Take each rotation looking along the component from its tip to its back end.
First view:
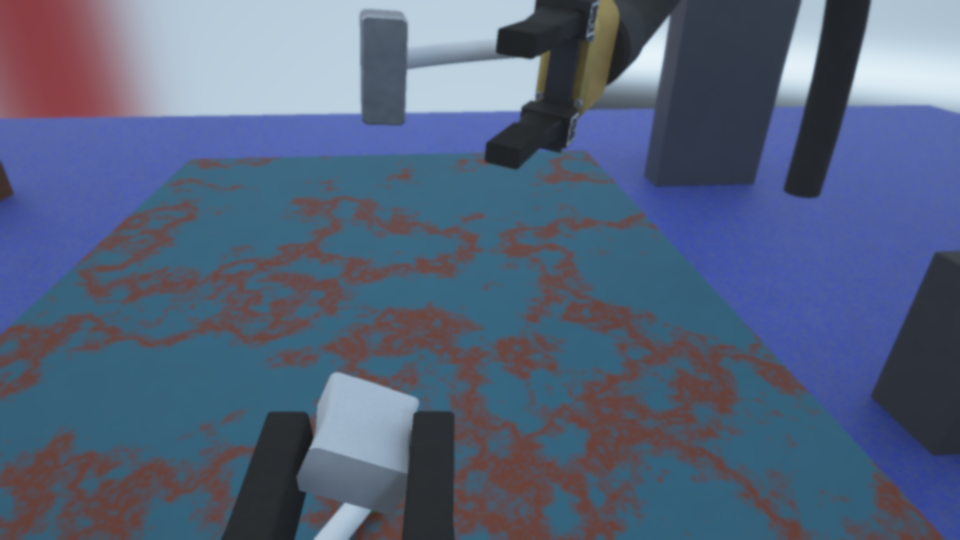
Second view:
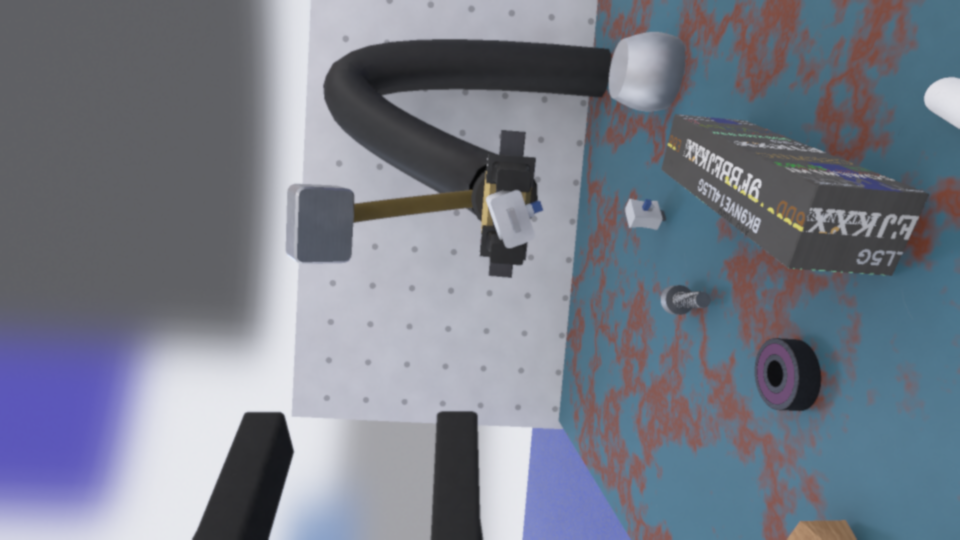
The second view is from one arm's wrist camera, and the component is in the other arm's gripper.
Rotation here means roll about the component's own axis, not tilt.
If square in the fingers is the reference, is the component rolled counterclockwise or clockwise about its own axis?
Counterclockwise
